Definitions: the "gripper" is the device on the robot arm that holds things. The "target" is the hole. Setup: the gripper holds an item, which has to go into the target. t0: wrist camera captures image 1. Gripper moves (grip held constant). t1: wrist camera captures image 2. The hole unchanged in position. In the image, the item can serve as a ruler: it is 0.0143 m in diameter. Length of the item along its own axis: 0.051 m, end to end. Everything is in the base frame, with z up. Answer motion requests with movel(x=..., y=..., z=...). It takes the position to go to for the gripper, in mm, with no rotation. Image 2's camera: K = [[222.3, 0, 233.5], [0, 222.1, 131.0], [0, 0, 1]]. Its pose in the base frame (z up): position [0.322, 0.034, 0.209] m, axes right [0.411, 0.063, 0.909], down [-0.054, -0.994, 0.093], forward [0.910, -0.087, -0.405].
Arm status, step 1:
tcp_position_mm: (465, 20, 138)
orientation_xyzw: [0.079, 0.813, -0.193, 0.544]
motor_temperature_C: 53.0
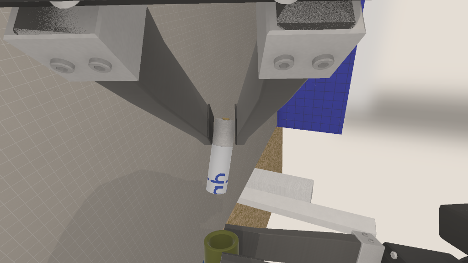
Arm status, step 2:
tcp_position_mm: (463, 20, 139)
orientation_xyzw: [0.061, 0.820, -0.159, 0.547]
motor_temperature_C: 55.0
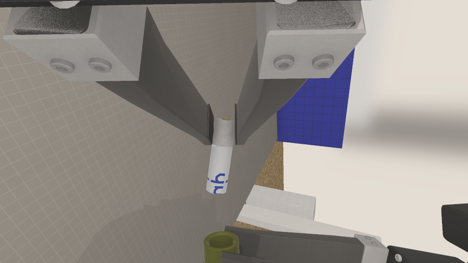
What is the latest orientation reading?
[0.061, 0.820, -0.159, 0.547]

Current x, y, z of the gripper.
(463, 20, 139)

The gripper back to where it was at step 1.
movel(x=465, y=20, z=138)
